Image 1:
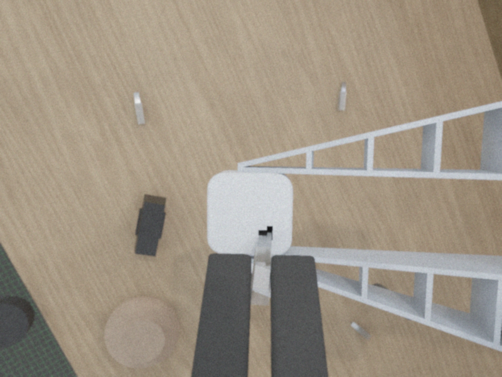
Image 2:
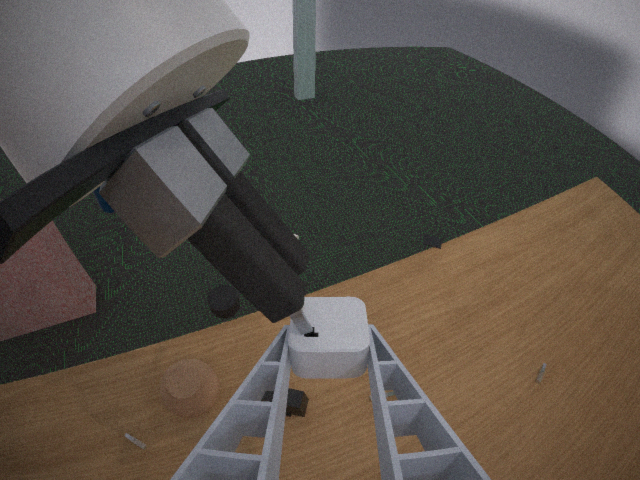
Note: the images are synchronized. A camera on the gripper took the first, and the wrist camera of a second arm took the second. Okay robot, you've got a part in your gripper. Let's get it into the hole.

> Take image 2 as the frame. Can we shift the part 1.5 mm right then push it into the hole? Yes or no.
No. Tilt the part's rear end 22° right and 4° to the near side, pivoting on its tip. Then make that move, and slide it straight in.

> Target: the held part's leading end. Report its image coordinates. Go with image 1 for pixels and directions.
(265, 237)

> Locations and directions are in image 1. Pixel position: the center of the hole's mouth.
(265, 232)

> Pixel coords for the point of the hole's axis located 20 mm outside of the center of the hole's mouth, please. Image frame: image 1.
(264, 246)

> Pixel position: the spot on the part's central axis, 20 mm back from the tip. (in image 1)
(261, 272)

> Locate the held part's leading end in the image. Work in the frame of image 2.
(307, 329)

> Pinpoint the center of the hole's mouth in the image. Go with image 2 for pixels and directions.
(311, 331)

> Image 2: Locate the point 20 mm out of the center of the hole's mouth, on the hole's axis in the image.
(309, 292)

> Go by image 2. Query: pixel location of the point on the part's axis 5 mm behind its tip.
(301, 320)

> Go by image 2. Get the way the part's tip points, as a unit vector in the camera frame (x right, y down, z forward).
[0.37, 0.83, 0.41]

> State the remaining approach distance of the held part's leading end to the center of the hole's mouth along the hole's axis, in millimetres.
1.4 mm

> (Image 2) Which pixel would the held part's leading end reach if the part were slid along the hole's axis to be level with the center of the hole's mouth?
(307, 331)

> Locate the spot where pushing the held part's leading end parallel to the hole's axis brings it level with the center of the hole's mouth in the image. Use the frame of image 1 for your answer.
(265, 236)

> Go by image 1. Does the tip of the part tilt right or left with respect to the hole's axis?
Right

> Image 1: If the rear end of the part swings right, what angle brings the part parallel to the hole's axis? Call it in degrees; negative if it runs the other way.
+3
